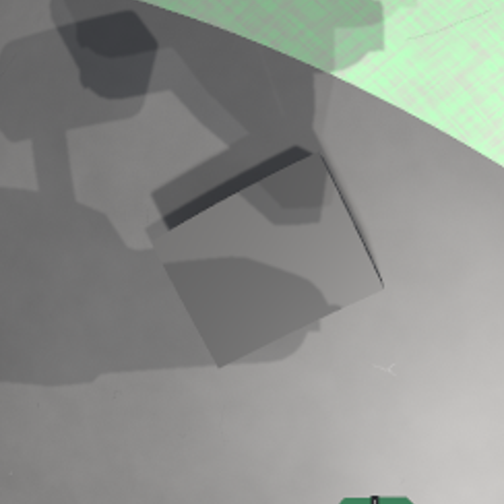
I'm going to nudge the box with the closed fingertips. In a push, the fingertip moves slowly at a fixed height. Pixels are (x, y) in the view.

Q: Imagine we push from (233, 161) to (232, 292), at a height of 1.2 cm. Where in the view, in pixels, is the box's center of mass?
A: (270, 259)

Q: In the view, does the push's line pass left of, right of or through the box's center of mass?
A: Left of it

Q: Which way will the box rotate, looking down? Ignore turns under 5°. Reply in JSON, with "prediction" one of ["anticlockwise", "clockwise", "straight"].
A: {"prediction": "anticlockwise"}
